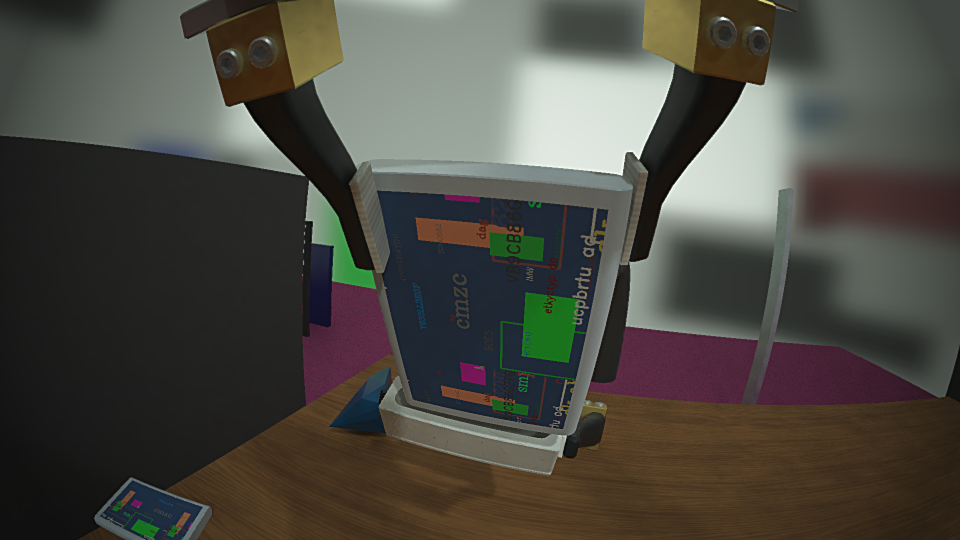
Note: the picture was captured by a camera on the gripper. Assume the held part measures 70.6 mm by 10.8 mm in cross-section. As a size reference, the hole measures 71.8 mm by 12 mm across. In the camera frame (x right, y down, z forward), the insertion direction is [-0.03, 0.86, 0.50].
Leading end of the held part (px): (488, 411)
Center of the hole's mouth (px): (471, 412)
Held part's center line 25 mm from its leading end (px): (487, 372)
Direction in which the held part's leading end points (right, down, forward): [0.02, 0.83, 0.55]
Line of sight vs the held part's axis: 34°
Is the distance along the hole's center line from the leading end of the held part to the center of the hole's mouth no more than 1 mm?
No
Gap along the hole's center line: 12.4 mm
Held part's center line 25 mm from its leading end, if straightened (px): (491, 369)
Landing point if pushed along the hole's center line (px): (487, 428)
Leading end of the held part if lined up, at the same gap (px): (471, 395)
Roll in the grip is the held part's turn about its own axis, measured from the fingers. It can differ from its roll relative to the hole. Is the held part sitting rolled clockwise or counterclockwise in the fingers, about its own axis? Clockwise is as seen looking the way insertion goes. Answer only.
Clockwise
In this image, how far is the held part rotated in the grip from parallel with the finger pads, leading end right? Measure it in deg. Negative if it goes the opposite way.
-2
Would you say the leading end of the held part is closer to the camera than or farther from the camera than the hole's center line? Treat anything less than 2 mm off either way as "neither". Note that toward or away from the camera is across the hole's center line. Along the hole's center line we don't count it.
Closer
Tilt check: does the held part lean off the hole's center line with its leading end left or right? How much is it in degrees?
3° right
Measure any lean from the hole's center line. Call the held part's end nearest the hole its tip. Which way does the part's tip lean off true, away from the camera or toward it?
Away
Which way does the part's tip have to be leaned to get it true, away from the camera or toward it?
Toward
